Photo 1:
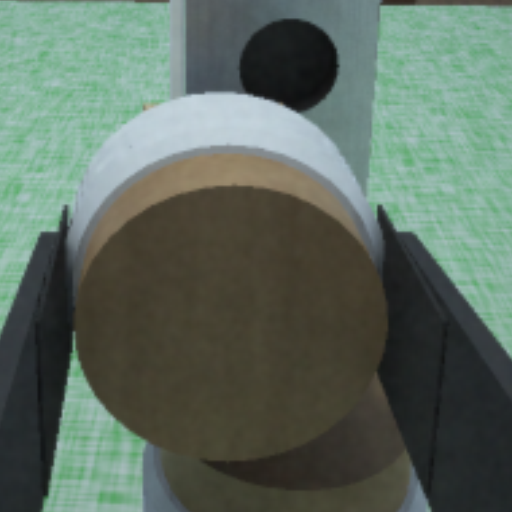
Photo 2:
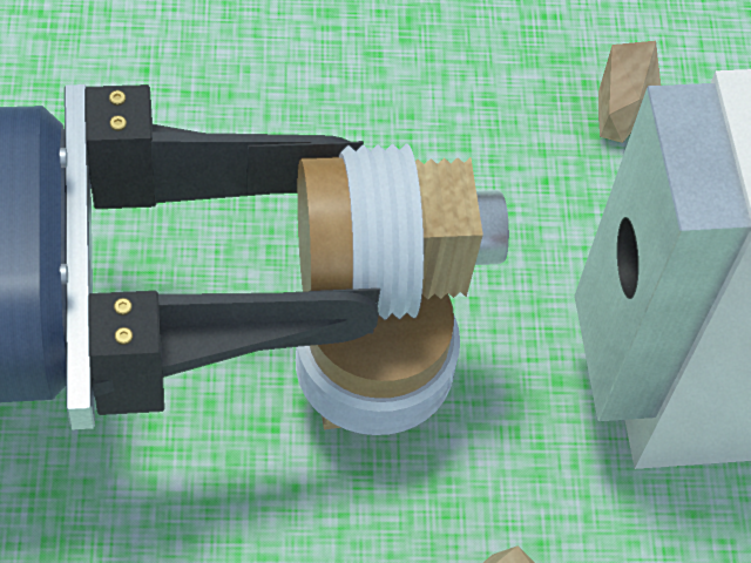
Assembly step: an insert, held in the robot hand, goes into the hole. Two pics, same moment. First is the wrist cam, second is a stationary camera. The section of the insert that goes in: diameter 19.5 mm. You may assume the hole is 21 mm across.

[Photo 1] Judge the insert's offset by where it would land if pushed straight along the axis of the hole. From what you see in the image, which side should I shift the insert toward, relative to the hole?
The right
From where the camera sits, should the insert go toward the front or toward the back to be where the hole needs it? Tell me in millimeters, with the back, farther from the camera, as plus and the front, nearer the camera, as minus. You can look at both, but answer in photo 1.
-5.6 mm
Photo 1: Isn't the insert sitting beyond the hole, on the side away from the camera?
Yes
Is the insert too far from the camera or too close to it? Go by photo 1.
Too far from the camera, by 5.6 mm.
